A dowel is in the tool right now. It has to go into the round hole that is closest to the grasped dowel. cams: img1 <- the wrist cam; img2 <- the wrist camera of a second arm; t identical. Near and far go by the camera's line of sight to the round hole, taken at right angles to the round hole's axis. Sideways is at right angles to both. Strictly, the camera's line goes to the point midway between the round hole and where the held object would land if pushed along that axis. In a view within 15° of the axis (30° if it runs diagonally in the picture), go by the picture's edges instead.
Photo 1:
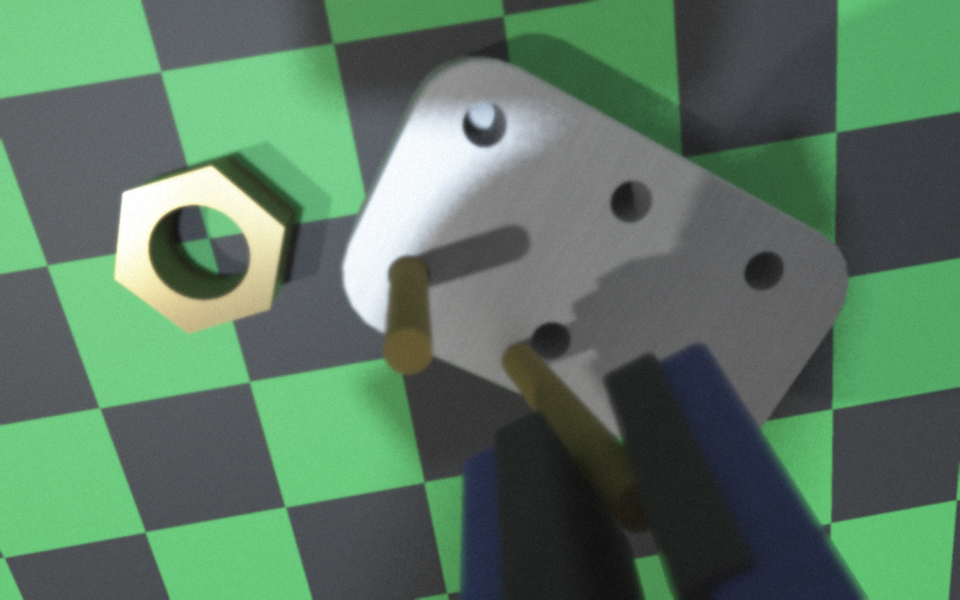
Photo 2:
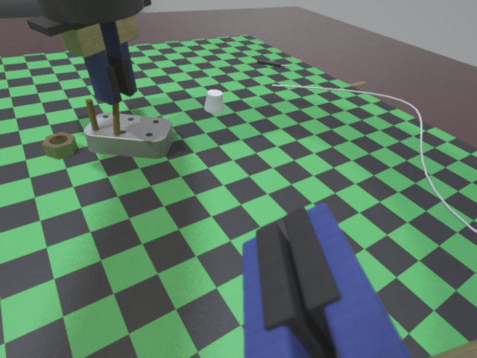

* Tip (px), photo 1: (518, 360)
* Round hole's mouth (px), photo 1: (550, 340)
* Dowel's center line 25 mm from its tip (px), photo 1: (565, 415)
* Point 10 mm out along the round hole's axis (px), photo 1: (562, 365)
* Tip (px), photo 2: (117, 133)
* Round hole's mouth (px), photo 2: (122, 132)
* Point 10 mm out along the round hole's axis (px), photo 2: (120, 123)
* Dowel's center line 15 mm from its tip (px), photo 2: (116, 119)
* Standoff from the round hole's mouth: 0.6 mm
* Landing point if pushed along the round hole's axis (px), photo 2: (117, 134)
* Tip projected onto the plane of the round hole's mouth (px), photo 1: (518, 358)
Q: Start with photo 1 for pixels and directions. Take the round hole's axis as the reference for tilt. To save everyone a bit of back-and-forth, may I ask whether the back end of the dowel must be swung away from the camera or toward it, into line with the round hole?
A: Away
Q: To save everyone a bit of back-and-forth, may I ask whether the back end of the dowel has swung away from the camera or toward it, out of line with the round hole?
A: Toward
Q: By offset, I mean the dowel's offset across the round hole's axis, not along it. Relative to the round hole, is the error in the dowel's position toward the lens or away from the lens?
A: Away from the lens
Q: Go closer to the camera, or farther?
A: Closer.
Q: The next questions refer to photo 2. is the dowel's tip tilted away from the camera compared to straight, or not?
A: no
